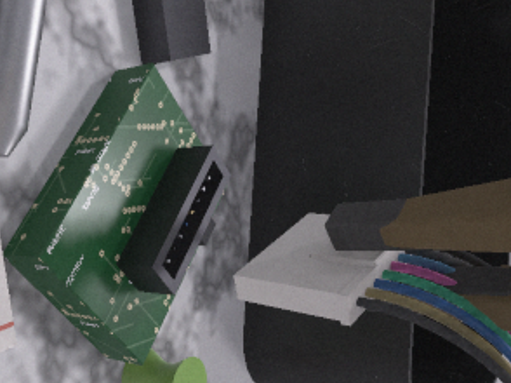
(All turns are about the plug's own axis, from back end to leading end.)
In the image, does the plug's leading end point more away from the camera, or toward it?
away
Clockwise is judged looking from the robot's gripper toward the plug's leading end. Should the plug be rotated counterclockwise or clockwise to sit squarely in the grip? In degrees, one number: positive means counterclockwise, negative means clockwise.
+14
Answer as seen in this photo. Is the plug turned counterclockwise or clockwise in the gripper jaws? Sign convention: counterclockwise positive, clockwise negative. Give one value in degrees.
-14
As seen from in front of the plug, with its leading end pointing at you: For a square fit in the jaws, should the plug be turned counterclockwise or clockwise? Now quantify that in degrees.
14 degrees clockwise
